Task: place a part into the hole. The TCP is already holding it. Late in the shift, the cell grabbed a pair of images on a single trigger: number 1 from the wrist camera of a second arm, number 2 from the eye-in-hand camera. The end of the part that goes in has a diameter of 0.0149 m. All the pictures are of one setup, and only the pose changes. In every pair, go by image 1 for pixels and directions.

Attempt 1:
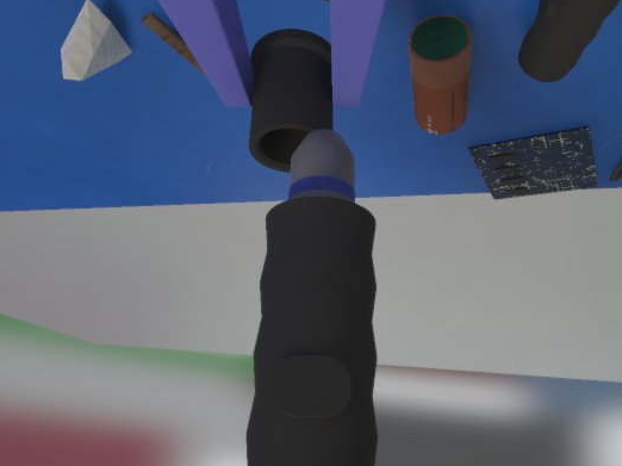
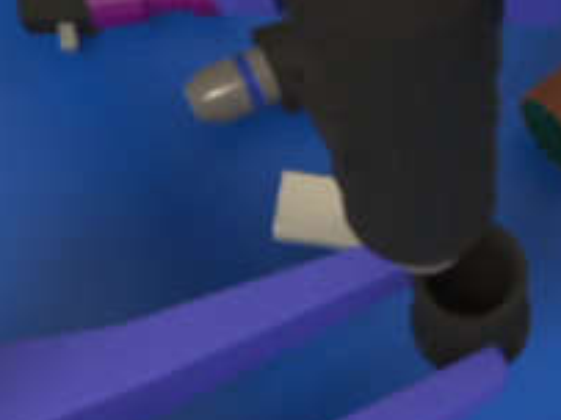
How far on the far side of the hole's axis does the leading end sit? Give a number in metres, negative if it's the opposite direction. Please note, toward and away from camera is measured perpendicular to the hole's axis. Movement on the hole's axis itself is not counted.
-0.0047

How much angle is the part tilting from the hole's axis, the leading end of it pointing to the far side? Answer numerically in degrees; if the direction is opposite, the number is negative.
0
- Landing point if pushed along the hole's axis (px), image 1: (324, 140)

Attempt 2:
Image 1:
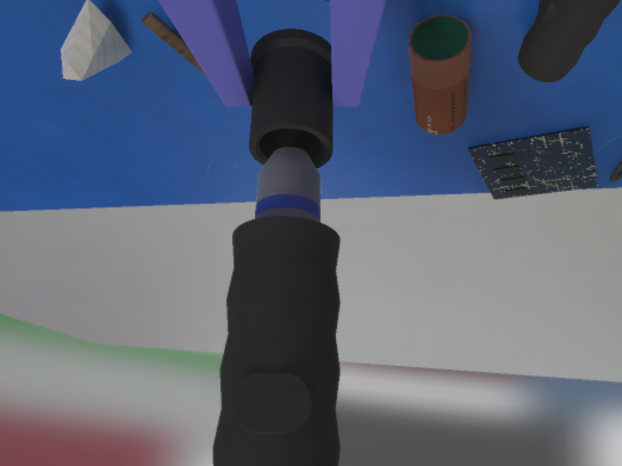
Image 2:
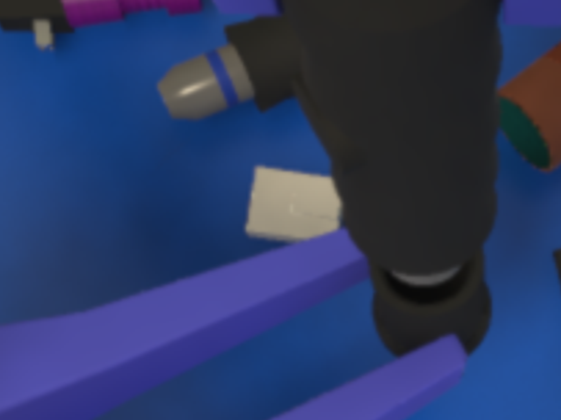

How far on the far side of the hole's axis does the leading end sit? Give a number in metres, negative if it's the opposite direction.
0.0000

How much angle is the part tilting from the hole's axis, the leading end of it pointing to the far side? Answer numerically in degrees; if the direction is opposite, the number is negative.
0
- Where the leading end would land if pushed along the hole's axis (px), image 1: (291, 150)

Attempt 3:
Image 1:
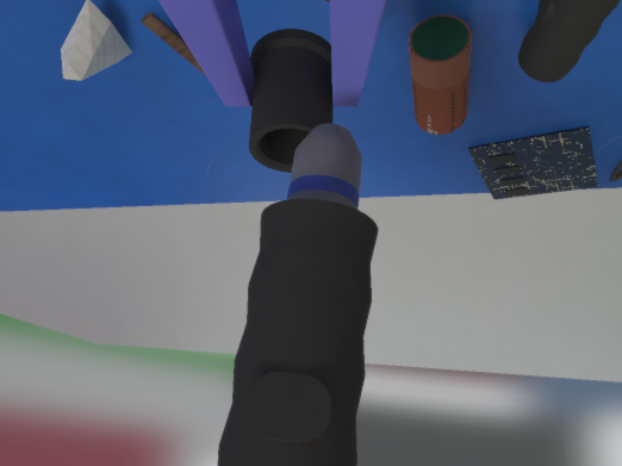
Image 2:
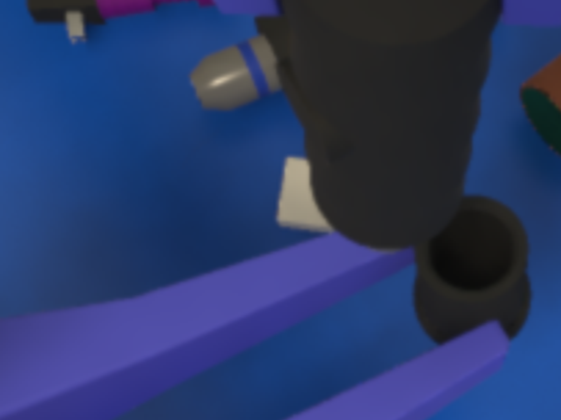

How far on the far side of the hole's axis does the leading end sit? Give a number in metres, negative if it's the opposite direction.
-0.0118

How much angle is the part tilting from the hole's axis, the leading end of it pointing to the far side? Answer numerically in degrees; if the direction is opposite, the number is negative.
-3
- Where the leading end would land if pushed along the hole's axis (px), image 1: (332, 121)
